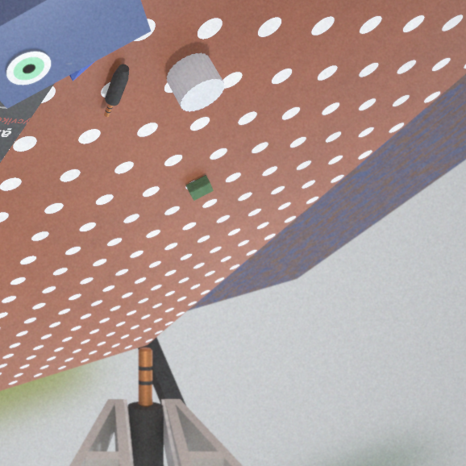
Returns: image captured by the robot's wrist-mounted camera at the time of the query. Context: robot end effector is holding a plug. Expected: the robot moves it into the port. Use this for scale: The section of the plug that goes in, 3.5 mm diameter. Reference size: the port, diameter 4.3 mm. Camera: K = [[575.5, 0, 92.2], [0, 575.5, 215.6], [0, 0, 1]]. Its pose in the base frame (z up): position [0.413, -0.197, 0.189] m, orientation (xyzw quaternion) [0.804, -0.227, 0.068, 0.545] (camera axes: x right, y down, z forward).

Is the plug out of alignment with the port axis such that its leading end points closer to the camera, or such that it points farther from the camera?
closer

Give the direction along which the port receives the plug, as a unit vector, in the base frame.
[0.00, 0.00, -1.00]

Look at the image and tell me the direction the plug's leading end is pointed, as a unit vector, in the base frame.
[0.43, 0.24, -0.87]

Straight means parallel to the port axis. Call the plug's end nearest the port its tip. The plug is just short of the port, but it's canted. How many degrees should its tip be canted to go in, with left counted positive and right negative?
+23°

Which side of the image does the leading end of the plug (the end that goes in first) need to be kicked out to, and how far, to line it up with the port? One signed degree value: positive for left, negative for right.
23°

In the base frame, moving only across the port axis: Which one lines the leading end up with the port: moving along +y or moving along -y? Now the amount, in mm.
3.5 mm +y

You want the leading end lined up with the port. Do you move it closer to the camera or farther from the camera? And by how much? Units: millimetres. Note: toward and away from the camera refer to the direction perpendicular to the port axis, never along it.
3.6 mm closer

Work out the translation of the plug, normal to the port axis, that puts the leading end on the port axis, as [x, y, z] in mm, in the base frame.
[0.9, 3.5, 0.0]

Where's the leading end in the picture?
(145, 348)

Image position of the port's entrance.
(29, 68)

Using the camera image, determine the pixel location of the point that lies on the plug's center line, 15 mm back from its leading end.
(145, 409)

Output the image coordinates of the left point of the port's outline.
(22, 71)

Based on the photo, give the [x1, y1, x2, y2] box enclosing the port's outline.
[22, 63, 35, 73]

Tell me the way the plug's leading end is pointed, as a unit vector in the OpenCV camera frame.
[0.00, -1.00, 0.07]

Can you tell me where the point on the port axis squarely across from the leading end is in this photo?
(145, 345)

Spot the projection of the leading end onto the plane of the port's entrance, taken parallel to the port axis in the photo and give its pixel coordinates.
(30, 76)

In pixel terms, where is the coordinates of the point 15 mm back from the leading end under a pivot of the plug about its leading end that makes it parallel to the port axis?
(169, 407)
